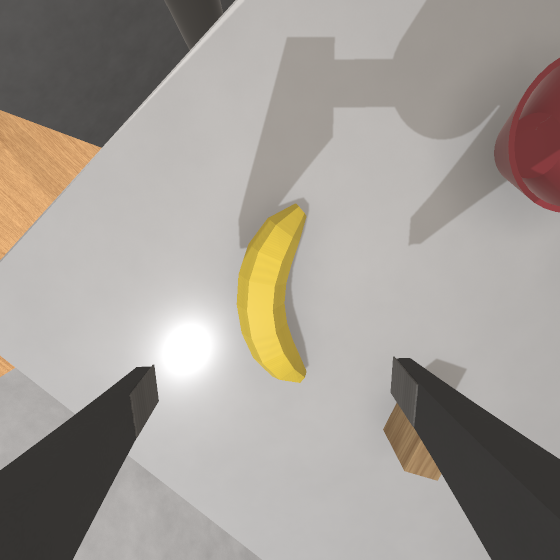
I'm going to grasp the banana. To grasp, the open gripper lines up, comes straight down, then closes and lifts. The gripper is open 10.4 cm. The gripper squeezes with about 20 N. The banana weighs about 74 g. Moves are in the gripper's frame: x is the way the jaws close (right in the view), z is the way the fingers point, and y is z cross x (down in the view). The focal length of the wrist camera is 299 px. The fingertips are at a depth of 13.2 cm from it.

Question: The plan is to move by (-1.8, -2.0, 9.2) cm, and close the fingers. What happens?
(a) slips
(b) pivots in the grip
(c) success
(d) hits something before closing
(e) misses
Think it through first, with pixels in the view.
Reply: Open fingertips: (176, 287) and (319, 283)
Their height above the table: 0.5 cm
Way in: clear.
The fingers overlap it by 2.4 cm from their tips.
Width at the pads: 3.4 cm
Once gripped, the pads press on it head-on.
Weight: about 74 g
Center of mass: (270, 303), 1.5 cm horizontally from the middle of where it's gripped
The pads can hold that.
Answer: c

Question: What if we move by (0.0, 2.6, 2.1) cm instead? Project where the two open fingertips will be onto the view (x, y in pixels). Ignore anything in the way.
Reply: (177, 405) and (373, 398)

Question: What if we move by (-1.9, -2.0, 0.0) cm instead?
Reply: (105, 340) and (351, 333)

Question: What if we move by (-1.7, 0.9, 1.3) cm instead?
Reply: (133, 386) and (345, 378)

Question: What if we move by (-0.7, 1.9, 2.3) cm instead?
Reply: (164, 390) and (359, 383)
